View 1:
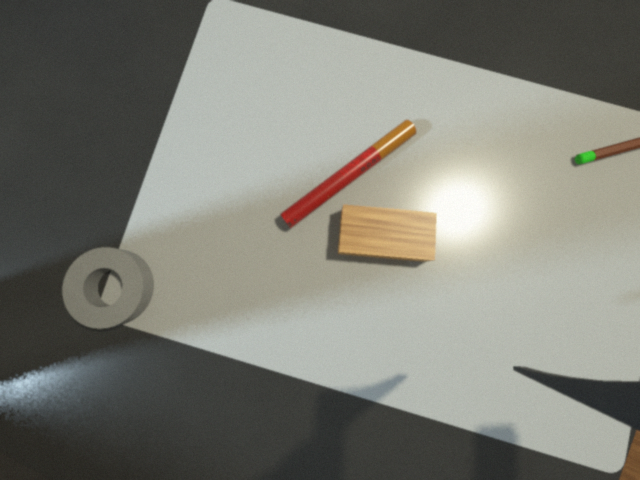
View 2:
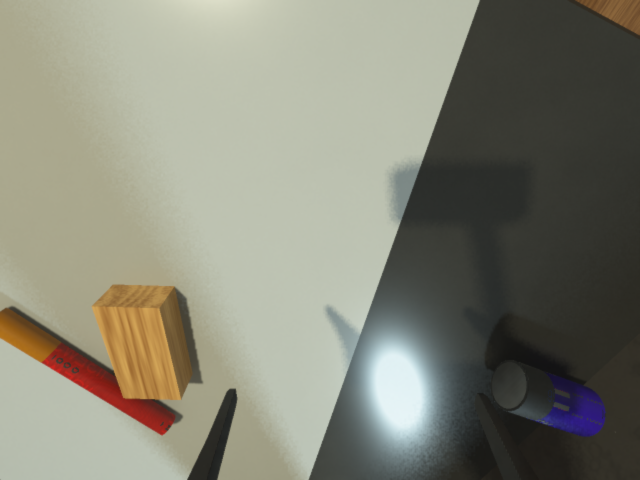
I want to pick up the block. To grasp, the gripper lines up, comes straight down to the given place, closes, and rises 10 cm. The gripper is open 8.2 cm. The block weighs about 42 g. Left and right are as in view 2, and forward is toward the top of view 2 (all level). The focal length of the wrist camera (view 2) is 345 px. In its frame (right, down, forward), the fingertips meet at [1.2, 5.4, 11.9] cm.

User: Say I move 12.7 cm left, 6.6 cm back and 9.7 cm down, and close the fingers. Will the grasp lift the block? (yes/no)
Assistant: yes

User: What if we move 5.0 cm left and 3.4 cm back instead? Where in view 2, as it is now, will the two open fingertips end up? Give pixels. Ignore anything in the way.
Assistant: [121, 450] and [329, 455]

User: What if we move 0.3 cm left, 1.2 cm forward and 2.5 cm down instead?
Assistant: [240, 318] and [449, 321]

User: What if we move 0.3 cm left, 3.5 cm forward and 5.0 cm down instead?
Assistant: [247, 240] and [439, 241]

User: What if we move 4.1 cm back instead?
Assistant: [247, 463] and [454, 468]

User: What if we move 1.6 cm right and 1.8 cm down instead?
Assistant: [288, 355] and [500, 359]

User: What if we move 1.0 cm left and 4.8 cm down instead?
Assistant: [239, 307] and [414, 309]

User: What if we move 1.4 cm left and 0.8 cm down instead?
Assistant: [203, 374] and [427, 377]
